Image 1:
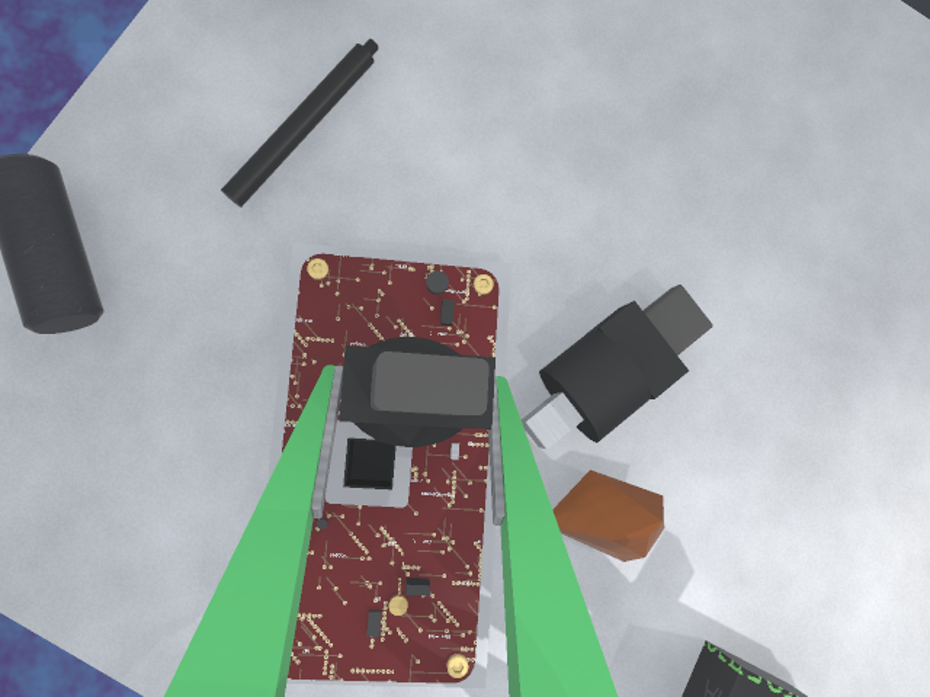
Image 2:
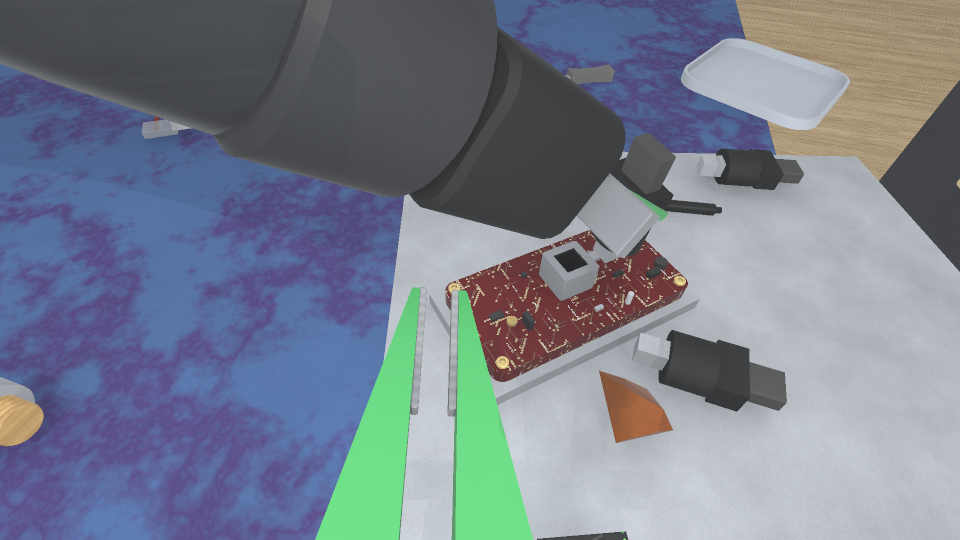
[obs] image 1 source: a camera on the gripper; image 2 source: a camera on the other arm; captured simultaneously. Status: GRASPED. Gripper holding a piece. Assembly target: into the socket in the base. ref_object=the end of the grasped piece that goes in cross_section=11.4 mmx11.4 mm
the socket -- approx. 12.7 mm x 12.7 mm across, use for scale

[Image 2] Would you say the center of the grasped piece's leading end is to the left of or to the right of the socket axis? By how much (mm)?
right, 17.7 mm

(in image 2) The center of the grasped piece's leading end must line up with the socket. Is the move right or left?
left

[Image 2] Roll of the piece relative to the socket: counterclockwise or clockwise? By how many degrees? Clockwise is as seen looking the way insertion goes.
counterclockwise, 0.7°

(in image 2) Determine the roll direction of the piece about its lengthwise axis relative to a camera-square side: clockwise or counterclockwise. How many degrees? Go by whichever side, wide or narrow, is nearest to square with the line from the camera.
clockwise, 34.2°

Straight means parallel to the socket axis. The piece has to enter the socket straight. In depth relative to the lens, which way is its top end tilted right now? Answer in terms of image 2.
Toward the lens

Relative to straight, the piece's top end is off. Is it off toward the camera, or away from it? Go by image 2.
toward

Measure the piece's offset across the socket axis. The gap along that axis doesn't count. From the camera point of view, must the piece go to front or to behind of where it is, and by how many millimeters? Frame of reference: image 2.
To front, 10.6 mm

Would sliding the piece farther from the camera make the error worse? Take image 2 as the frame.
Yes

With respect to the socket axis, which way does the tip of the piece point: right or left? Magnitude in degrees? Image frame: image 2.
left, 4.0°

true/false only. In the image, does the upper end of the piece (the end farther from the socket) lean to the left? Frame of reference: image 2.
false
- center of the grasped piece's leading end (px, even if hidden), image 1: (397, 396)
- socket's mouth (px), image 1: (370, 463)
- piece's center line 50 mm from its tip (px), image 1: (417, 389)
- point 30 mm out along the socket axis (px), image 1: (363, 474)
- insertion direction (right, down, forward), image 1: [-0.11, 0.11, 0.99]
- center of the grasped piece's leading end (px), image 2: (606, 253)
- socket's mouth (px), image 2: (570, 260)
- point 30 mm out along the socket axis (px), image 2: (581, 219)
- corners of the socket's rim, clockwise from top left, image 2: (555, 256), (573, 249), (586, 263), (568, 271)
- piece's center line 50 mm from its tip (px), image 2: (637, 186)
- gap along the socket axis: 2.2 mm
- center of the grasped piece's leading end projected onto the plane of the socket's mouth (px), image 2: (605, 255)
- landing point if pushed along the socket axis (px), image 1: (397, 396)
